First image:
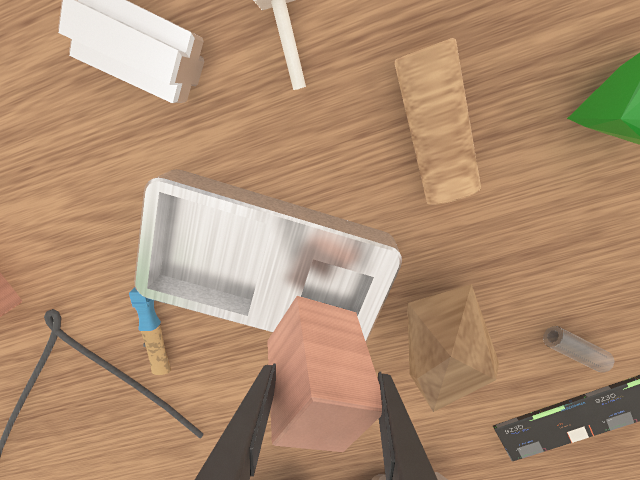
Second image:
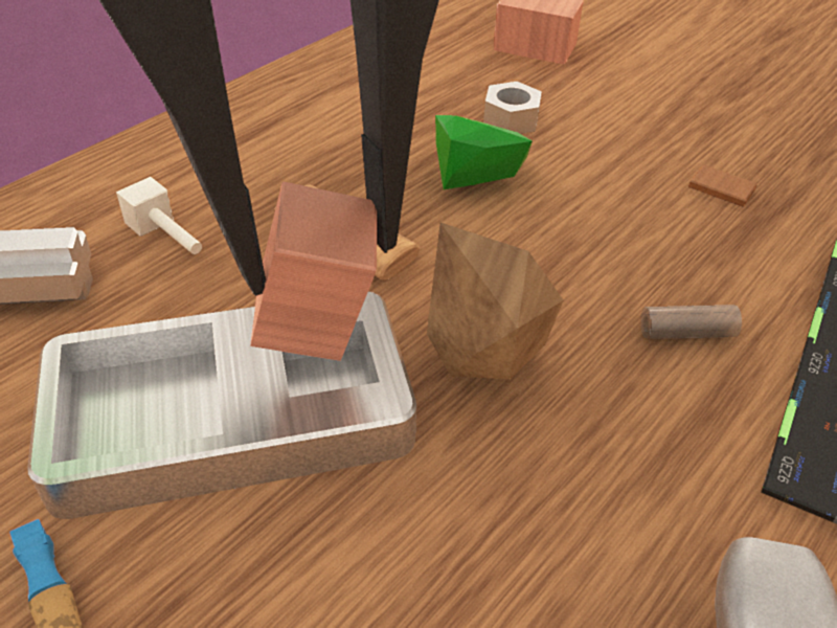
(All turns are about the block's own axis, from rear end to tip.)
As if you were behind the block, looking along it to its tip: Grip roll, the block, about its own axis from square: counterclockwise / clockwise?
clockwise

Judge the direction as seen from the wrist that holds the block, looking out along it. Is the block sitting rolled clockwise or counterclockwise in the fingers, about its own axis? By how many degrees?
clockwise, 27.4°
